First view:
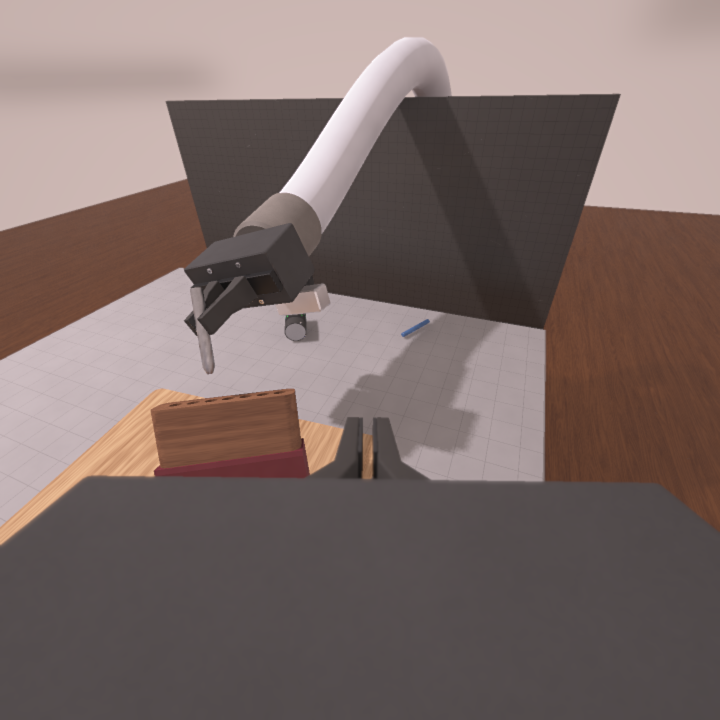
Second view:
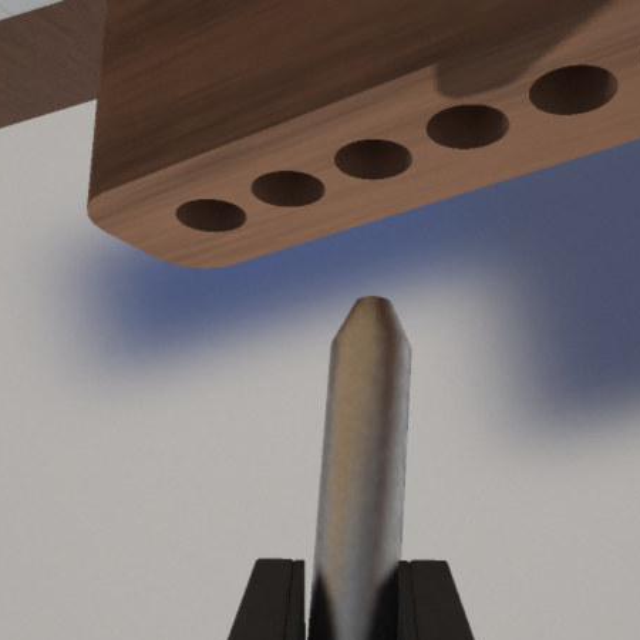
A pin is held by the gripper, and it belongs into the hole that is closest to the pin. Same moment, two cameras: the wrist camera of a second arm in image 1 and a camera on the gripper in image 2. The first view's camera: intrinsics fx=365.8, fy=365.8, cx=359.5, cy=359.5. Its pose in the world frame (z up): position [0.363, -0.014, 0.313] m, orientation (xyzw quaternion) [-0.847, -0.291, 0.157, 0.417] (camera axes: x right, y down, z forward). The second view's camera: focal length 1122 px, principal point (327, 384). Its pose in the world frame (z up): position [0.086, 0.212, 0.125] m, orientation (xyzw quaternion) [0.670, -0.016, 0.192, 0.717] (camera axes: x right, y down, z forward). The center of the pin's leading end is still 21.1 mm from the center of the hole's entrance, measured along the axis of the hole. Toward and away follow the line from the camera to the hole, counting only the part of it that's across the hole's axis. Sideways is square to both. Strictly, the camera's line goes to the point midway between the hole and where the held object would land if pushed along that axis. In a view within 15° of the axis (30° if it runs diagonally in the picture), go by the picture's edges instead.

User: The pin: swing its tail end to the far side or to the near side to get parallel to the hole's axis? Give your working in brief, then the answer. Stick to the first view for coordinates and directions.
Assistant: If it were straight, the pin would be seen about 83° from end-on
It's seen about 87° from end-on
Its tail end leans 87 - 83 = 4° to the far side, so its leading end points to the near side
Final answer: near side
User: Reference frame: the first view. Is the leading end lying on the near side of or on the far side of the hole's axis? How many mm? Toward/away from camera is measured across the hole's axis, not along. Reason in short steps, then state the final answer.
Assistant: The first view: leading end at (210, 373), hole at (211, 400)
The second view: leading end at (373, 304), hole at (373, 160)
Let g be the gap along the axis, d the offset away from the first view's camera, and s the offset to the right in the first view
s ≈ 2.3 mm
In the first view it looks 21.1 mm out along the axis: 0.98 g + 0.18 d = 21.1
In the second view it looks 0.1 mm across the axis (right is positive): -0.76 d + 0.65 s = 0.1
Solving: g = 21.2 mm, d = 1.8 mm
Final answer: far side, 1.8 mm
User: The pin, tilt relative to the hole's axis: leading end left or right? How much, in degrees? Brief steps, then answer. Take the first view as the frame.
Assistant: Leading end at (210, 373)
50 mm back along its center line: (200, 311)
If it were straight, that would be at (200, 311)
The difference has a component of 0.7 px left
At about 1.38 px/mm, that's 0.7 / 1.38 = 0.5 mm
Its tail end leans asin(0.5 / 50) = 1° that way, so its leading end points right
Final answer: right, 1°
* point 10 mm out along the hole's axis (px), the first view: (209, 388)
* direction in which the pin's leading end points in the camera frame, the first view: [0.13, 0.99, 0.07]
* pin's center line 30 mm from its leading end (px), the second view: (357, 554)
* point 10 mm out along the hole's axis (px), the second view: (373, 231)
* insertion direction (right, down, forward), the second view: [0.01, -0.95, 0.33]
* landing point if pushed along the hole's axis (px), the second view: (373, 147)
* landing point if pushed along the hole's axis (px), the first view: (214, 399)
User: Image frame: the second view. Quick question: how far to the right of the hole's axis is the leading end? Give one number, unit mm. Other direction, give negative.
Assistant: 0.1
